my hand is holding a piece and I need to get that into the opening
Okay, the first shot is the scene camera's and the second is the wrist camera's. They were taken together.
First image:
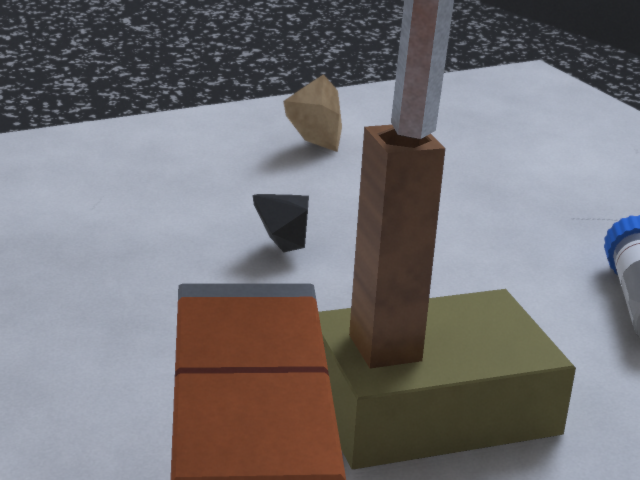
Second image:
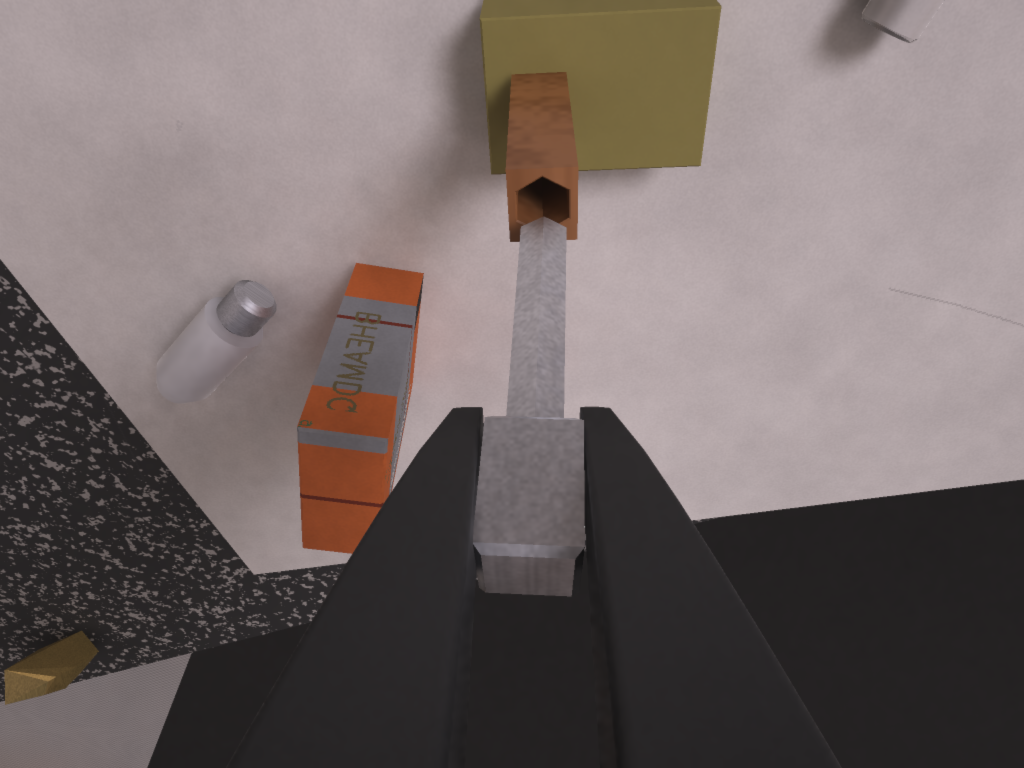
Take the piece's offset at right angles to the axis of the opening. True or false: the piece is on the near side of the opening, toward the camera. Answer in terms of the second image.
False

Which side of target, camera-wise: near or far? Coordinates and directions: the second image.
Far.

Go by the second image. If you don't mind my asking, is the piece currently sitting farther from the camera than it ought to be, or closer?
farther

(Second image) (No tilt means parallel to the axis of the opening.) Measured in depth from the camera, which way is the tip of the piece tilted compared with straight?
Toward the camera

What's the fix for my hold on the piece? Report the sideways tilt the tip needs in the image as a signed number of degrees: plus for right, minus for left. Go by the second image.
-3°

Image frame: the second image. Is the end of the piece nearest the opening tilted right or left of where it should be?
right

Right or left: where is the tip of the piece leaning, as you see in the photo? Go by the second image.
right
